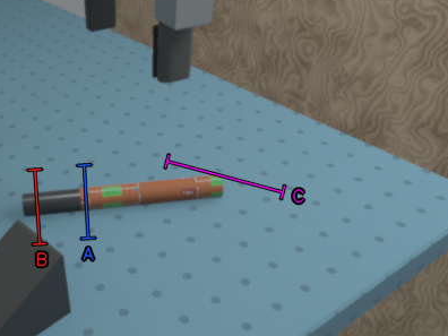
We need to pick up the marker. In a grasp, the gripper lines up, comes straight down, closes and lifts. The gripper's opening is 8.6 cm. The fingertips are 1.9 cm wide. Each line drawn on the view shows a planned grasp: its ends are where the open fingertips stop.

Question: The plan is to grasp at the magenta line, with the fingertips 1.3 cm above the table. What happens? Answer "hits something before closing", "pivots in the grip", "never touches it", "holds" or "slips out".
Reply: slips out
